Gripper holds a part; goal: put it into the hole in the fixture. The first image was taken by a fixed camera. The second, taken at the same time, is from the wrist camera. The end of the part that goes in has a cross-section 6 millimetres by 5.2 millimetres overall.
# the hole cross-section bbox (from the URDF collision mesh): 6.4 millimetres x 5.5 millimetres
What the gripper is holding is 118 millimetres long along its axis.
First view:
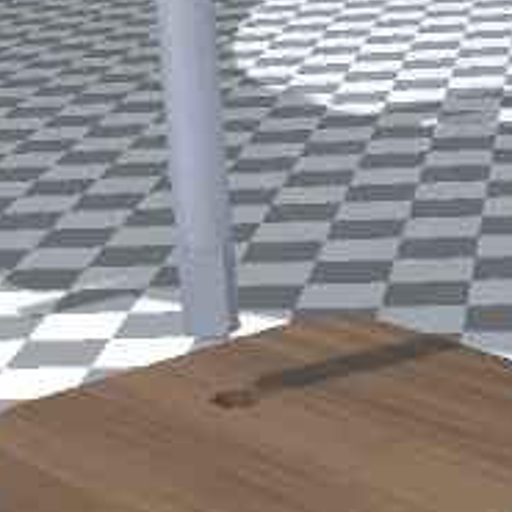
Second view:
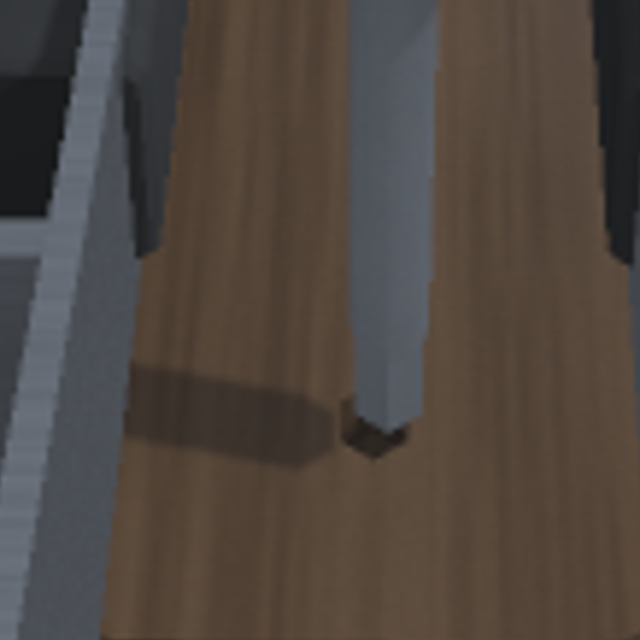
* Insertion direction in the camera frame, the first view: [0.09, 0.99, 0.14]
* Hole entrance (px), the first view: (238, 398)
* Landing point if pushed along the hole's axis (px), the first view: (217, 396)
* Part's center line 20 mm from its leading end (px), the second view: (390, 241)
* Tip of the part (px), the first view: (212, 333)
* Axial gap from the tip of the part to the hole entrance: 0.0070 m
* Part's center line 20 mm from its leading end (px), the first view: (196, 147)

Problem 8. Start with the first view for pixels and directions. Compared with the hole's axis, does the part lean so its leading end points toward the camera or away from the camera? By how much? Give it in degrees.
0°

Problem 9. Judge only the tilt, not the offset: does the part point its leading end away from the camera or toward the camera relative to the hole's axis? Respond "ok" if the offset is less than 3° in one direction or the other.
ok

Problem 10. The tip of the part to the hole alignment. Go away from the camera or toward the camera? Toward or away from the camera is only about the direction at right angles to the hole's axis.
Toward

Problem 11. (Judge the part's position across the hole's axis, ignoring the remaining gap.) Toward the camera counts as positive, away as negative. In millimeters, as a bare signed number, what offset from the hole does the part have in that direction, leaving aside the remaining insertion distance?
-1.1
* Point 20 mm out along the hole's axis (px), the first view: (223, 213)

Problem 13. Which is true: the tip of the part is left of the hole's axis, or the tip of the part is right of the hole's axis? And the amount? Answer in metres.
Left, 0.0022 m

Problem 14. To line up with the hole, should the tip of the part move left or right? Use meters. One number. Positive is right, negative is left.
0.0022
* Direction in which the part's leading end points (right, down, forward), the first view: [0.09, 0.99, 0.14]
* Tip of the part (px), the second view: (388, 397)
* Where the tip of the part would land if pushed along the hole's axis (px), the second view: (388, 447)
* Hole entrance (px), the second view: (374, 420)
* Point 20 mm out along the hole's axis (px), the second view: (375, 271)
